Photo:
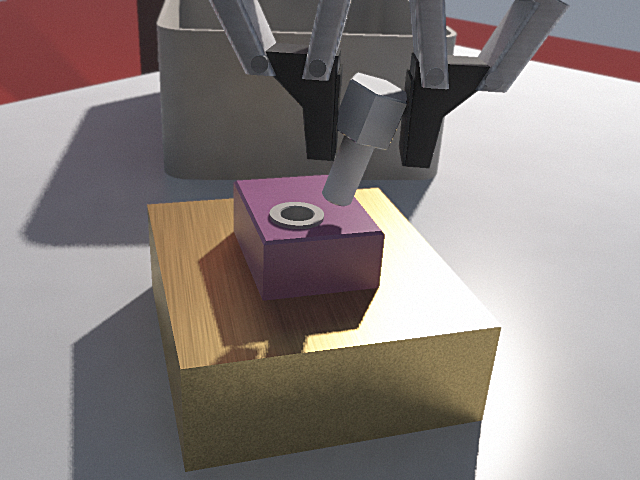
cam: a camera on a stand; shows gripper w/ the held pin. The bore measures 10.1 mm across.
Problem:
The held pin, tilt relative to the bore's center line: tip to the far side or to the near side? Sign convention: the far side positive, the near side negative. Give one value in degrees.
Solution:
1

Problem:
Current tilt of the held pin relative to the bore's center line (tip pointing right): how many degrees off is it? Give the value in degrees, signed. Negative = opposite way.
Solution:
-17

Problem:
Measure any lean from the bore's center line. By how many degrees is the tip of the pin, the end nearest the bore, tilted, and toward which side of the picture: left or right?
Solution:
17° to the left
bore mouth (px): (297, 213)
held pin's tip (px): (335, 199)
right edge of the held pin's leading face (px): (348, 203)
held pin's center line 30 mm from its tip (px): (372, 108)
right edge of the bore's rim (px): (313, 214)
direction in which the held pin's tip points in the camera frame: [-0.34, 0.83, 0.45]
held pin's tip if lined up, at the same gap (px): (297, 197)
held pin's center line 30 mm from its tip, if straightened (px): (342, 101)
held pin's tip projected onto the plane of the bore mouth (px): (334, 214)
